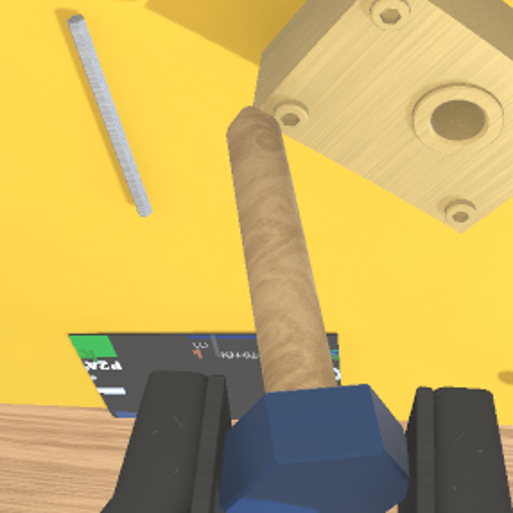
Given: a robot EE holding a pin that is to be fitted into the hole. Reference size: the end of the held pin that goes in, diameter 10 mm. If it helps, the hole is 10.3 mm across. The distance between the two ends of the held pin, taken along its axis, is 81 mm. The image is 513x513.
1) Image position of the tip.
x=250, y=114
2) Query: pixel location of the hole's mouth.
x=458, y=123
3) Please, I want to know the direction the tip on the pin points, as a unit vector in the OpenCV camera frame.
[-0.16, -0.84, 0.51]
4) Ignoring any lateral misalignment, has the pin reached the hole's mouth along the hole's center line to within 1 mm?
Yes
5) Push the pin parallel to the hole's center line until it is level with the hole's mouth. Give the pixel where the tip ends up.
x=250, y=112
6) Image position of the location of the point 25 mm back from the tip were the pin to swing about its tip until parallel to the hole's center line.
x=234, y=210
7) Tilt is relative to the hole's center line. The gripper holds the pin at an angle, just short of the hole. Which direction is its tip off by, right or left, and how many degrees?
Left, 12.3 degrees
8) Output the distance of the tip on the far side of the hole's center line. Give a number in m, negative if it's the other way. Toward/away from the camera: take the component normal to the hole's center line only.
-0.0007
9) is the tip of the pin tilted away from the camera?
yes
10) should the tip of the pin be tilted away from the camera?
no
